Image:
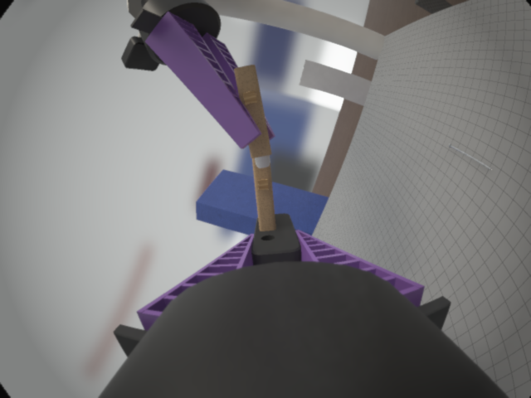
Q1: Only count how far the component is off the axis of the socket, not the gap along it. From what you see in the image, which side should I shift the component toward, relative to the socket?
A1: The left

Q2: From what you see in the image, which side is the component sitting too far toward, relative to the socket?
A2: The right

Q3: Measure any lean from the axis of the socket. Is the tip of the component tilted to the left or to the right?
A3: The tip is tilted to the right.

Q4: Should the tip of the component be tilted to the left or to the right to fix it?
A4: The tip should be tilted to the left.

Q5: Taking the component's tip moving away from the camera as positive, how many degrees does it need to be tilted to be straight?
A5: -8°

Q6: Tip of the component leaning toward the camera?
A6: No

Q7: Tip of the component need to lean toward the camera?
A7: Yes
